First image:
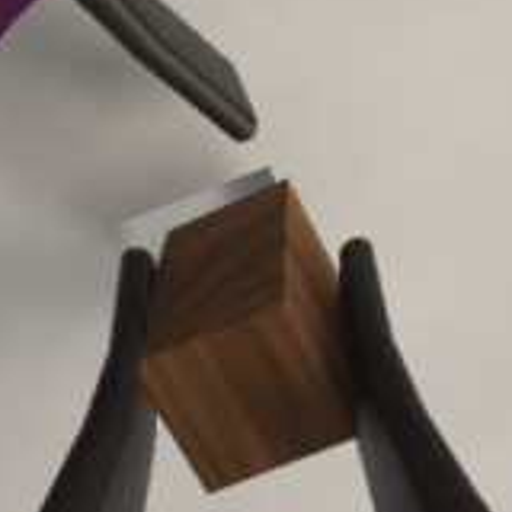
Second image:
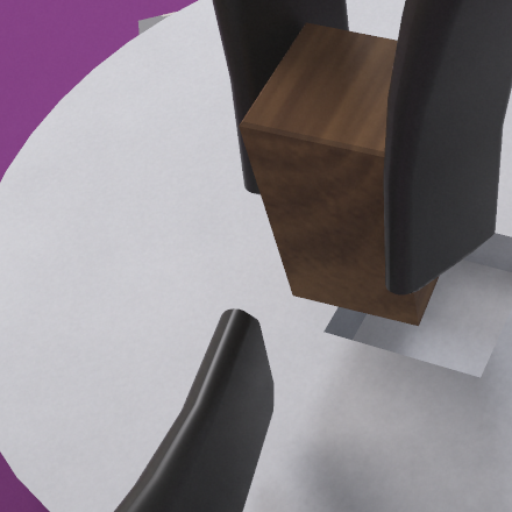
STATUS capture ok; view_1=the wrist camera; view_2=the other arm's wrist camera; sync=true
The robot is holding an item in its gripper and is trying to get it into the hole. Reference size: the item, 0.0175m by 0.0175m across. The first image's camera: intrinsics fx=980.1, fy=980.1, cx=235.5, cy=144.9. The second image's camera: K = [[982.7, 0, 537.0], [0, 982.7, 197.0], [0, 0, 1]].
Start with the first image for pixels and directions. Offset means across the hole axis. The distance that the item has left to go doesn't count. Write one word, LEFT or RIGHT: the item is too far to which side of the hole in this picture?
RIGHT
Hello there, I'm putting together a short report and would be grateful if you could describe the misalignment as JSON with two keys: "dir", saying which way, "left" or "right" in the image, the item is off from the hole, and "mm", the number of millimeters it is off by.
{"dir": "right", "mm": 4.8}
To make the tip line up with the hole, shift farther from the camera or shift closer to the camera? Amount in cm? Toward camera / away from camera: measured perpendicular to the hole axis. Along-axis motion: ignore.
0.46 cm farther
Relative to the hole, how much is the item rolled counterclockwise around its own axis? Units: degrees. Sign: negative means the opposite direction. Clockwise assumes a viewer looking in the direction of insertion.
5
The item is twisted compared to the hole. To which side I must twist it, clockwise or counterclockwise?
Clockwise
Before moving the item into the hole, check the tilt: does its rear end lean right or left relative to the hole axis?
left
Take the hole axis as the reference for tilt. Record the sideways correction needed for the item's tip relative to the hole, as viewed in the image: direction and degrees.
Left, 4°
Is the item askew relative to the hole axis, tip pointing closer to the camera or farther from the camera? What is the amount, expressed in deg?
2° closer
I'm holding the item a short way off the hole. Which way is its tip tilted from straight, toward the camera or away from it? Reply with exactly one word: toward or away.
toward
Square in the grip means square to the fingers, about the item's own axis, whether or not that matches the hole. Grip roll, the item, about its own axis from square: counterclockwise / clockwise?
counterclockwise
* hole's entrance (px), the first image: (222, 268)
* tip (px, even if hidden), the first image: (257, 258)
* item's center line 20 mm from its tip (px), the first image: (250, 336)
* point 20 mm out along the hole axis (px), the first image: (221, 338)
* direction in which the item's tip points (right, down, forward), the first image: [0.06, -0.34, 0.94]
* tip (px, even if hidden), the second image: (379, 260)
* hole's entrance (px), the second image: (435, 286)
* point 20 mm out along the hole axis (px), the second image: (413, 193)
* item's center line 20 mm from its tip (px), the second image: (361, 161)
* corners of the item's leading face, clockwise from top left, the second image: (345, 201), (457, 226), (417, 324), (297, 295)
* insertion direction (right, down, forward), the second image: [0.06, 0.66, 0.75]
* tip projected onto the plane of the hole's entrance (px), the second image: (388, 290)
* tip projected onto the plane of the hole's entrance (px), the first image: (256, 237)
